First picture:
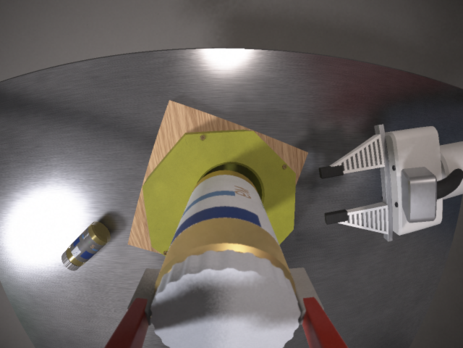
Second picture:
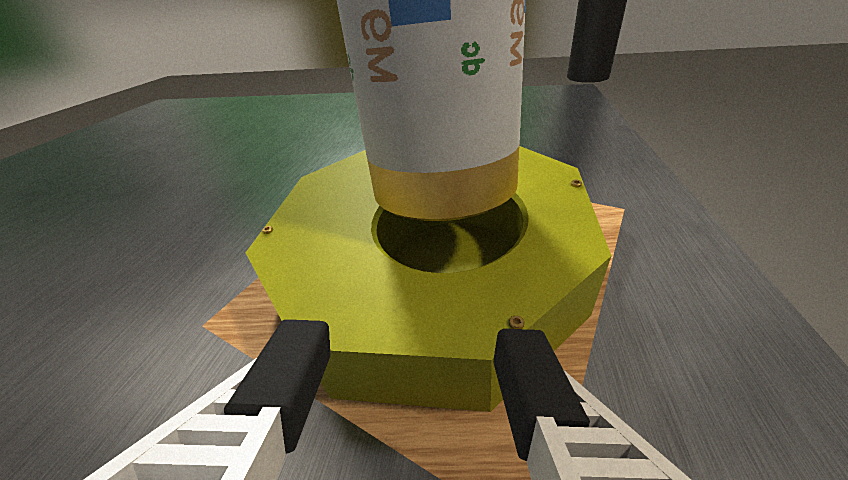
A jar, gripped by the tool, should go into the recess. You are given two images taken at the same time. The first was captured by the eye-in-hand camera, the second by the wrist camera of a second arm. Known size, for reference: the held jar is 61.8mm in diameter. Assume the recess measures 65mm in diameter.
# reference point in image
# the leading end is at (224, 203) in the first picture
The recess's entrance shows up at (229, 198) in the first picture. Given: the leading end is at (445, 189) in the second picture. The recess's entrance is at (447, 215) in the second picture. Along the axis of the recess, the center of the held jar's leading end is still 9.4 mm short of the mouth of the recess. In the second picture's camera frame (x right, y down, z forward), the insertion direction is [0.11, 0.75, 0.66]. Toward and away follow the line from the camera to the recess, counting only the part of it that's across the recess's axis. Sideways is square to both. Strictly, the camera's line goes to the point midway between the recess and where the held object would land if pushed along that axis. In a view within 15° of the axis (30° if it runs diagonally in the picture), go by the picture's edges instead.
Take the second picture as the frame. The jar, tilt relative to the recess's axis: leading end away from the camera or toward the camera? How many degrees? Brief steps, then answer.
If it were straight, the jar would be seen about 56° from end-on
It's seen about 67° from end-on
Its rear end leans 67 - 56 = 11° away from the camera, so its leading end points toward the camera
Final answer: Toward, 11°
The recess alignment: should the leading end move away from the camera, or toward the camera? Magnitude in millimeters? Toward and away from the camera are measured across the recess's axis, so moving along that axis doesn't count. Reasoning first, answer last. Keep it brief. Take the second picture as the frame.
The second picture: leading end at (445, 189), recess at (447, 215)
The first picture: leading end at (224, 203), recess at (229, 198)
Let g be the gap along the axis, d the offset away from the second picture's camera, and s the offset to the right in the second picture
s ≈ -0.2 mm
In the second picture it looks 11.5 mm out along the axis: 0.79 g + 0.61 d = 11.5
In the first picture it looks -6.3 mm across the axis (right is positive): -0.93 d + 0.36 s = -6.3
Solving: g = 9.4 mm, d = 6.7 mm
Final answer: Toward, 6.7 mm
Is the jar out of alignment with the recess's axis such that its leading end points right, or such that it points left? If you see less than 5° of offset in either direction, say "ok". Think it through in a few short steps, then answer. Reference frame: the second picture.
Leading end at (445, 189)
50 mm back along its center line: (435, 63)
If it were straight, that would be at (433, 67)
The difference has a component of 2.4 px right
At about 2.83 px/mm, that's 2.4 / 2.83 = 0.8 mm
Its rear end leans asin(0.8 / 50) = 1° that way, so its leading end points left
Final answer: ok
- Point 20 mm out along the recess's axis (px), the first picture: (234, 205)
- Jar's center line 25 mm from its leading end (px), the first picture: (224, 213)
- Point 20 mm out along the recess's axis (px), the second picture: (444, 176)
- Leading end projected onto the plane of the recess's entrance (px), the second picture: (446, 206)
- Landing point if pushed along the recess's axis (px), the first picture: (223, 200)
